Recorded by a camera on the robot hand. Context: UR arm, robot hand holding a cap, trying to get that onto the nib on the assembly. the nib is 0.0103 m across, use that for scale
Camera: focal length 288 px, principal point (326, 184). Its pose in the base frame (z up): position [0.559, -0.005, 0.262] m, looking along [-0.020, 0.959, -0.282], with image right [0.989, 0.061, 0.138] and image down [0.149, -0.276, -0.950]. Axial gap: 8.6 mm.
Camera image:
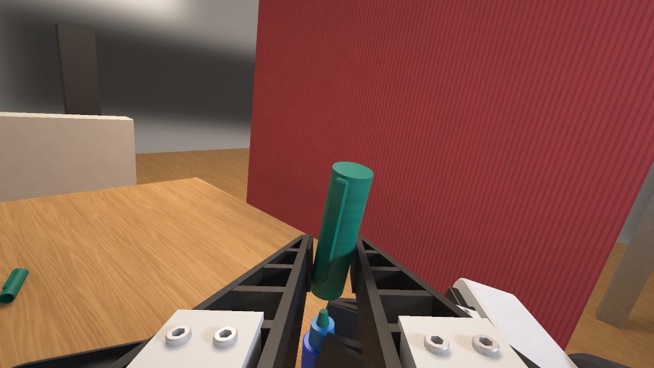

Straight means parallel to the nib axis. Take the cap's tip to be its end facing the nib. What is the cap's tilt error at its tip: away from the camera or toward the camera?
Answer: The tip is off by 9° away from the camera.
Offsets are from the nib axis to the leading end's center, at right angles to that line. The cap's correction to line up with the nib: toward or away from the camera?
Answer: Toward
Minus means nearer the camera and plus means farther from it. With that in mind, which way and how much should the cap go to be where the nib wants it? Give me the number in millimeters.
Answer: -2.8 mm
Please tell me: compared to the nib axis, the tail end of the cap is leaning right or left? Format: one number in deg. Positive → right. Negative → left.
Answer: 6
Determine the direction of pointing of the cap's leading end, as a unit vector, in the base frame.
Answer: [-0.04, 0.15, -0.99]
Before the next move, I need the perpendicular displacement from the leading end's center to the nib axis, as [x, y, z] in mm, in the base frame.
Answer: [-0.1, -2.8, 0.0]
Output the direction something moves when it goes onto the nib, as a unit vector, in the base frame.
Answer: [0.06, 0.00, -1.00]
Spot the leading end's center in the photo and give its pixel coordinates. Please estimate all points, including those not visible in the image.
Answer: (326, 287)
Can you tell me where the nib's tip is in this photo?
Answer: (323, 311)
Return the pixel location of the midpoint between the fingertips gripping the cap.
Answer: (331, 254)
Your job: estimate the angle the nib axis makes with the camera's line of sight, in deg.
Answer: 50 deg
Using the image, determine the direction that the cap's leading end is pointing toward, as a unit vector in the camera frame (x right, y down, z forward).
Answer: [-0.17, 0.89, 0.42]
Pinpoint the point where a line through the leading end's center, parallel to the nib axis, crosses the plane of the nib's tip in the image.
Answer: (324, 306)
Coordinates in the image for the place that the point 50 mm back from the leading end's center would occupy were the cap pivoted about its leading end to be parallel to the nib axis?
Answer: (337, 161)
